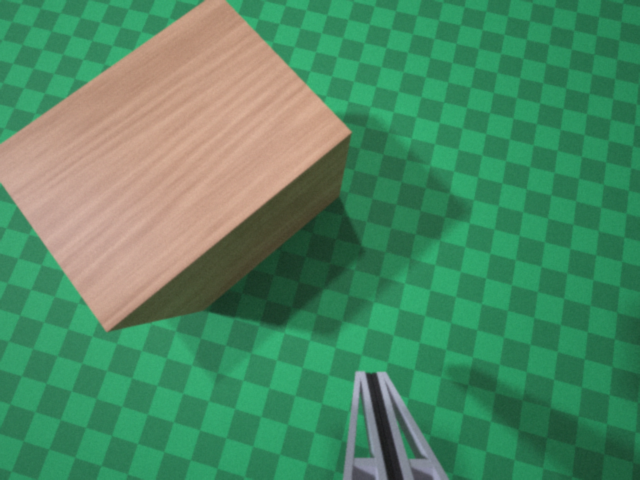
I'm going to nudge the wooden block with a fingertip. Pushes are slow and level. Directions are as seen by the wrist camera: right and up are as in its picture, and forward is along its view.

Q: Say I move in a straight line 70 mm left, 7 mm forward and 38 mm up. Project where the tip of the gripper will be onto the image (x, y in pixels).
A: (158, 254)

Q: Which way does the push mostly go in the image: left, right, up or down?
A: left

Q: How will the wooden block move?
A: It slides, and turns clockwise by about 20° (seen from above).

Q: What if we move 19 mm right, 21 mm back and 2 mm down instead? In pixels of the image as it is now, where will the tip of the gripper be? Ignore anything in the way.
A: (469, 431)
